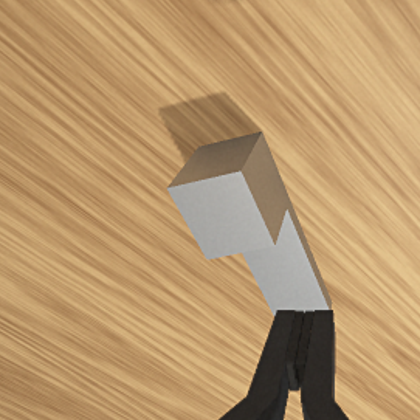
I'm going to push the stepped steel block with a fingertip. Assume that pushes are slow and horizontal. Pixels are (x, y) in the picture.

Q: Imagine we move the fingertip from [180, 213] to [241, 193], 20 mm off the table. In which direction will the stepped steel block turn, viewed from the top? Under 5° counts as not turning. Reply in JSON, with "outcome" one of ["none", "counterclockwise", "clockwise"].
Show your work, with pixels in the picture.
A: In the picture, it goes mostly right.
The center of mass is at [251, 218].
The push's line passes above the center of mass.
Pushing right, above the center of mass, turns it clockwise.
Answer: {"outcome": "clockwise"}
